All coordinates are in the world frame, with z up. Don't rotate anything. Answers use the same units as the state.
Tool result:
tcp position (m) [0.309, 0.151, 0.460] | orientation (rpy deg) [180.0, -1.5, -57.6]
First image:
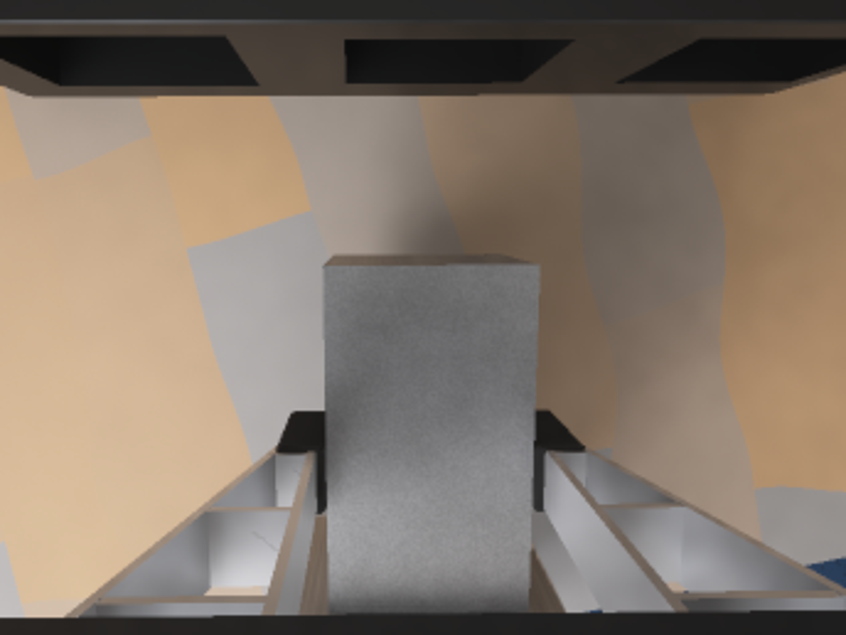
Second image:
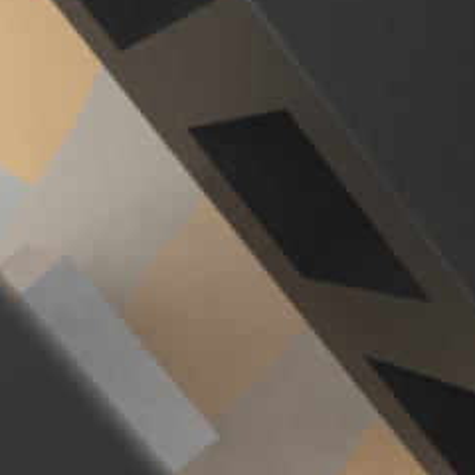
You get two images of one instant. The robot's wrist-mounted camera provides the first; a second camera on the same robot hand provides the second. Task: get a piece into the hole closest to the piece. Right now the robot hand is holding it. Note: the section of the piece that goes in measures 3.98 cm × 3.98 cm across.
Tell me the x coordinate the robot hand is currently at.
0.309

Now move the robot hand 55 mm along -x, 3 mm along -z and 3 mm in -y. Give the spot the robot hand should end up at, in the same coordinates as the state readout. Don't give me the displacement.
[0.254, 0.148, 0.457]
